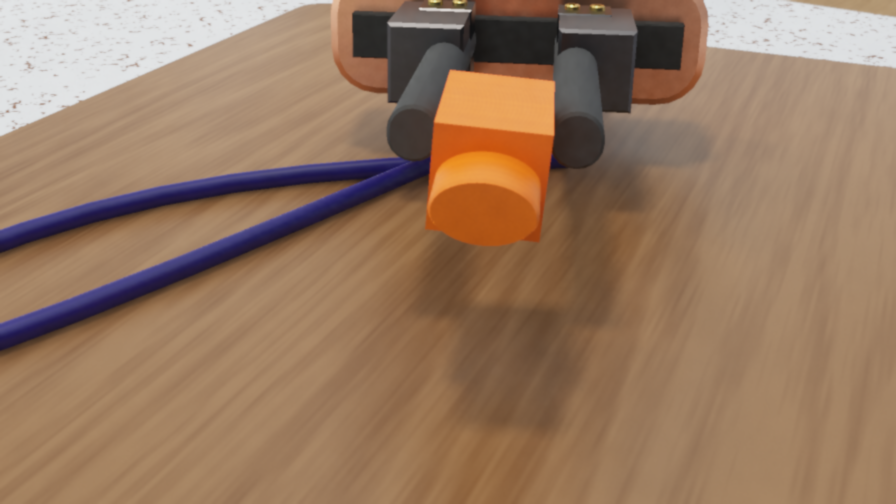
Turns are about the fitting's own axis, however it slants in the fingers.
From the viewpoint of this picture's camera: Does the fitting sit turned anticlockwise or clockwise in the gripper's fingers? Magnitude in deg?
clockwise, 4°

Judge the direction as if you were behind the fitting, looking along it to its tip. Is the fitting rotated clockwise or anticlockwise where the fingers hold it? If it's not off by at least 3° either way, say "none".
anticlockwise

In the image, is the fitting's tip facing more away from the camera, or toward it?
toward
